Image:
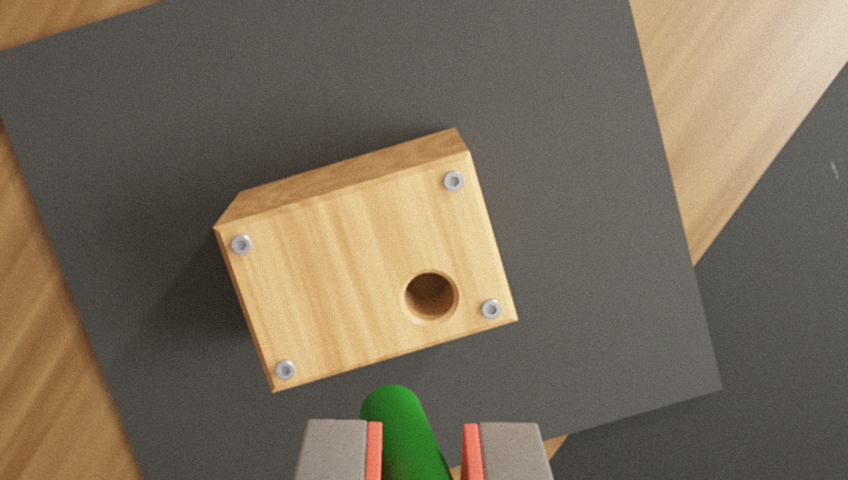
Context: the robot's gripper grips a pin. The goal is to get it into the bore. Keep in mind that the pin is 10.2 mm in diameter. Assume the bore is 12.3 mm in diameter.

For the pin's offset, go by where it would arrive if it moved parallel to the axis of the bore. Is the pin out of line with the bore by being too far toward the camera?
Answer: Yes
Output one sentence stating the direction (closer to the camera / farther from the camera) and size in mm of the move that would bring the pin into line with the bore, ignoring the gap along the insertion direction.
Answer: Move it 4 mm farther from the camera.
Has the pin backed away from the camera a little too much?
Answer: No
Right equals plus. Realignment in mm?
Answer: 10 mm
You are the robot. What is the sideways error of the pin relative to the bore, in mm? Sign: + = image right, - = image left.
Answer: -10 mm
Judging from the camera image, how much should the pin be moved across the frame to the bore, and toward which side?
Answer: 10 mm toward the right
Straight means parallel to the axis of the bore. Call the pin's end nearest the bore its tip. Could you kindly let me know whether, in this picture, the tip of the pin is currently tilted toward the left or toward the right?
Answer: The tip is tilted toward the left.
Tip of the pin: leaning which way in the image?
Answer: Left
